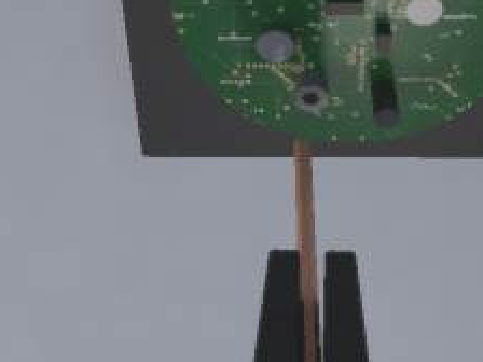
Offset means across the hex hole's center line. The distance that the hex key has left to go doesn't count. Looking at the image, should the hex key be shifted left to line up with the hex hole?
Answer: No

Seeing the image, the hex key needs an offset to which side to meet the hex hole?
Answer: The right

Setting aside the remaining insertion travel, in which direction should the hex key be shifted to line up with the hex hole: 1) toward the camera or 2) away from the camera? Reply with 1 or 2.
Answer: 1

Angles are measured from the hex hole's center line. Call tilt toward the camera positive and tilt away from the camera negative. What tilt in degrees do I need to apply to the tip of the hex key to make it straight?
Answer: -9°

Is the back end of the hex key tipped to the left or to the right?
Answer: right
